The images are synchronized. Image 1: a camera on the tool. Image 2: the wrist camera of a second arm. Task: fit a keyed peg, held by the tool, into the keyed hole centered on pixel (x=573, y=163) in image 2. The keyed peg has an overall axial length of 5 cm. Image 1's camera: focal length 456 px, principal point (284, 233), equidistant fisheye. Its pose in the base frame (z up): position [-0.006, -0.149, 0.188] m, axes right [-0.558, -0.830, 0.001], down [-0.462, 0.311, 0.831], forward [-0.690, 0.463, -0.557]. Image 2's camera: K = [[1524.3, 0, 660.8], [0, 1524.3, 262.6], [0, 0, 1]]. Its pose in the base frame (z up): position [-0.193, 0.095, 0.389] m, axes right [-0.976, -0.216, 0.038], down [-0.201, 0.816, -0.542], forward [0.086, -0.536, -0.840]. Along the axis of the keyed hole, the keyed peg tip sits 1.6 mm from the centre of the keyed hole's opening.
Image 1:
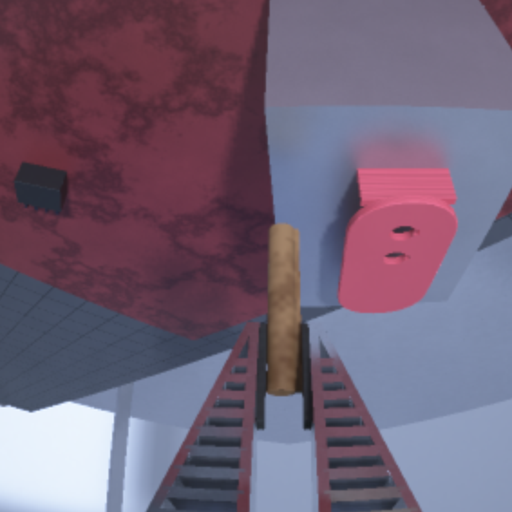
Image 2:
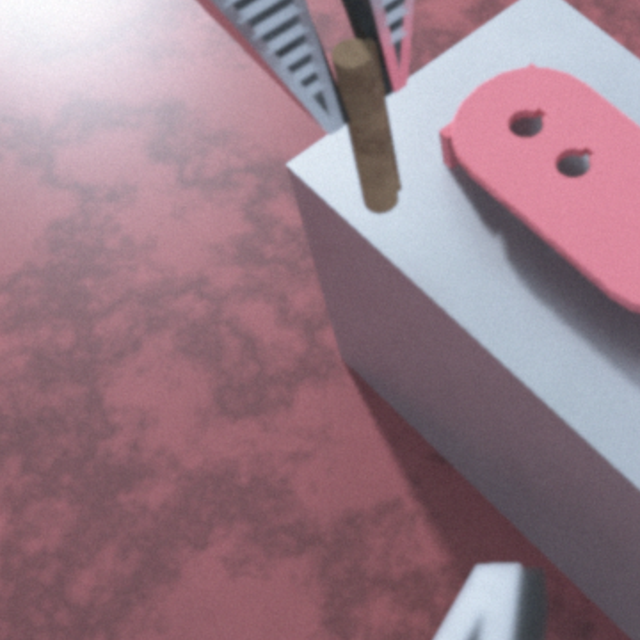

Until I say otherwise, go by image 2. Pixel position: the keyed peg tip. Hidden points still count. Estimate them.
(381, 200)
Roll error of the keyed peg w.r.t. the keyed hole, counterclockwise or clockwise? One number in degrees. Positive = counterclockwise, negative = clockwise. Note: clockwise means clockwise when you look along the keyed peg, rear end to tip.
-2
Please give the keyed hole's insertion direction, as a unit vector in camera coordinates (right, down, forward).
[-0.04, 0.54, 0.84]
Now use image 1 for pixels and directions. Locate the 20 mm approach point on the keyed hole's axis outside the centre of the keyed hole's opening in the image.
(401, 310)
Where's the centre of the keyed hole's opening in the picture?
(394, 258)
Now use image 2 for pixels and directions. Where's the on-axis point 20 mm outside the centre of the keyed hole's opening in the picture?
(572, 108)
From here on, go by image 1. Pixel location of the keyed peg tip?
(281, 230)
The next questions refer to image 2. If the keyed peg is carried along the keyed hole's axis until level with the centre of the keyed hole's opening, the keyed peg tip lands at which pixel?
(382, 204)
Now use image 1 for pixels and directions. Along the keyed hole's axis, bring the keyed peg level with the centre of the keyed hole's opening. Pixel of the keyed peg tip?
(281, 225)
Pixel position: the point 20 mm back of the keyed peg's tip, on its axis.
(281, 289)
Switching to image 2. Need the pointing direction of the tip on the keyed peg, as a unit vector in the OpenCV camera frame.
[-0.04, 0.54, 0.84]
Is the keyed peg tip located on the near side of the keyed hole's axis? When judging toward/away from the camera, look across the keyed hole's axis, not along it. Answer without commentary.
Yes
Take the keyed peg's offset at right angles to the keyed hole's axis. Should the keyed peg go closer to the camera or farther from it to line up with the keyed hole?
Farther
